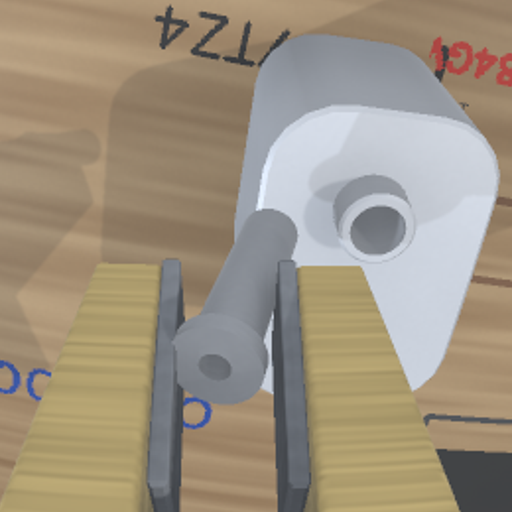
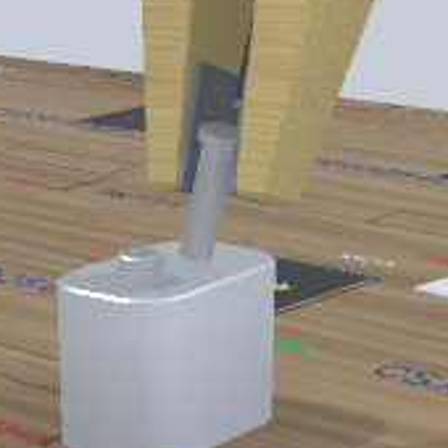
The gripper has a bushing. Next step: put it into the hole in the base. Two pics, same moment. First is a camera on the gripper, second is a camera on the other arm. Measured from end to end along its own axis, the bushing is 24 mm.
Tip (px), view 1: (270, 233)
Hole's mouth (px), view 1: (378, 231)
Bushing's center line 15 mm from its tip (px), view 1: (238, 309)
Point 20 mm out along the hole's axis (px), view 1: (415, 338)
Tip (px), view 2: (195, 255)
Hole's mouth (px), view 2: (140, 252)
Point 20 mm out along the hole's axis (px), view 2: (139, 144)
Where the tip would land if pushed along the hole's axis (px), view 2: (195, 260)
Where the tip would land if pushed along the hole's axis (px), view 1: (269, 229)
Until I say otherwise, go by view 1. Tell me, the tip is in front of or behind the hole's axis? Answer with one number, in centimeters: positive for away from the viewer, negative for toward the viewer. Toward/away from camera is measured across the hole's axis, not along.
-0.33
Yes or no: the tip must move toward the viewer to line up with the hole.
No
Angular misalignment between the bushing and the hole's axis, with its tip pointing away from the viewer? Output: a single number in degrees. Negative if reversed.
4
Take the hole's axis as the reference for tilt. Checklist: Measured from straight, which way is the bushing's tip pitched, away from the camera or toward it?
The tip is pitched 4° away from the camera.
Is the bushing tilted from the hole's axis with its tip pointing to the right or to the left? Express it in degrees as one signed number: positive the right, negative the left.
13
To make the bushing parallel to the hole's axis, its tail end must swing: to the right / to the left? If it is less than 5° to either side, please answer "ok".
Right
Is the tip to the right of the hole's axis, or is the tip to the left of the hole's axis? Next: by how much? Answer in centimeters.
1.19 cm left
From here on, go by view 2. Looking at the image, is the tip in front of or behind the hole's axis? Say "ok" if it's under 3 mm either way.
In front
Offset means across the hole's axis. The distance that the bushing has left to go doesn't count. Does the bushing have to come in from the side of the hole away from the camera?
No
